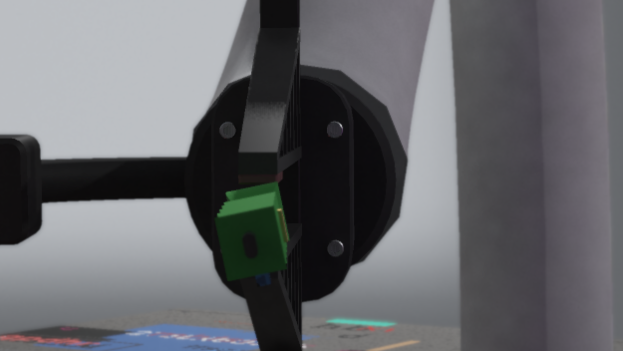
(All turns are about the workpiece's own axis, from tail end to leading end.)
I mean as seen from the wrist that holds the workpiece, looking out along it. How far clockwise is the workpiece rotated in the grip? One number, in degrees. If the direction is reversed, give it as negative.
11
